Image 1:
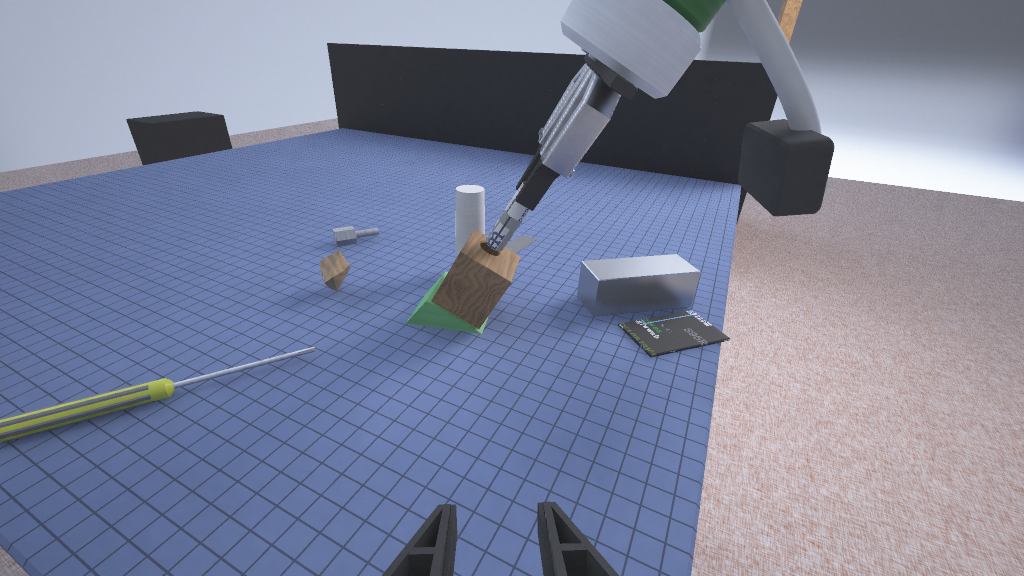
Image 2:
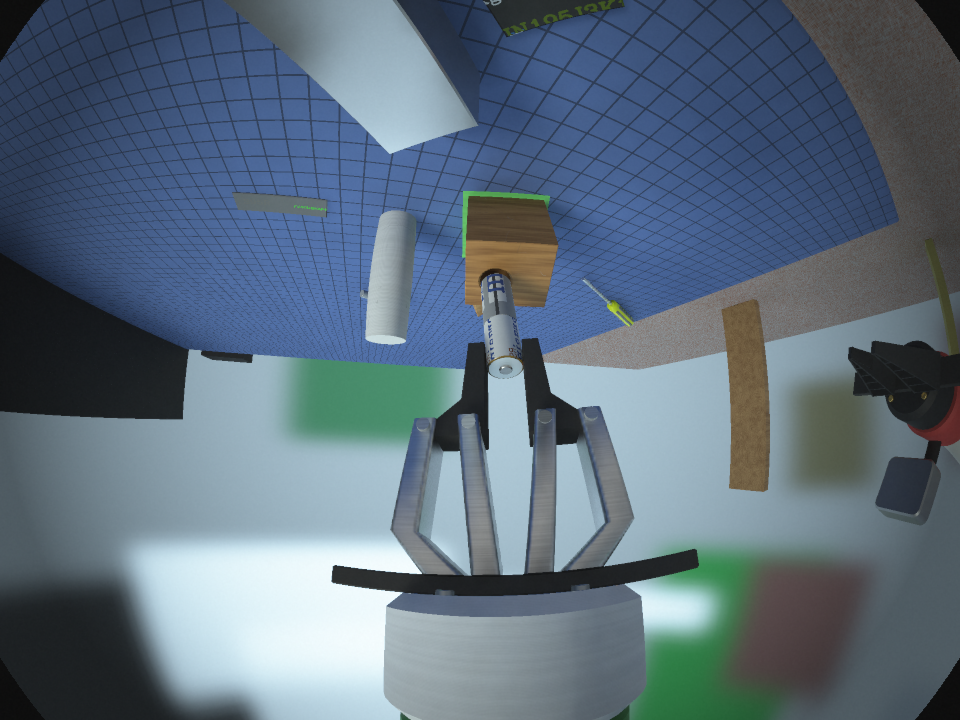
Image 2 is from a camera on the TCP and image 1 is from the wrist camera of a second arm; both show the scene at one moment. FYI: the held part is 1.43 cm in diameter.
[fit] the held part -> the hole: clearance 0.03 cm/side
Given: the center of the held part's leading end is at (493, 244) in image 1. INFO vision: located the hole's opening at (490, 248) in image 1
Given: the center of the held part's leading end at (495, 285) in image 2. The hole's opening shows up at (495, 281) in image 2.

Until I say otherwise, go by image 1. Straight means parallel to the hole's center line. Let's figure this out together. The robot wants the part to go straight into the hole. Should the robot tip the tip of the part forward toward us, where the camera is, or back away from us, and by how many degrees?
Forward toward us, 2 degrees.
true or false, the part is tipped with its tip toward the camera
false
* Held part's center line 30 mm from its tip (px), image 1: (516, 211)
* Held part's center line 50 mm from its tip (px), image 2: (505, 368)
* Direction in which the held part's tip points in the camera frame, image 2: [-0.05, -0.78, 0.63]
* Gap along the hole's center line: 4 mm
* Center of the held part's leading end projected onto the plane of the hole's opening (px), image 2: (495, 280)
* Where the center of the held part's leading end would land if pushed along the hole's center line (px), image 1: (491, 248)
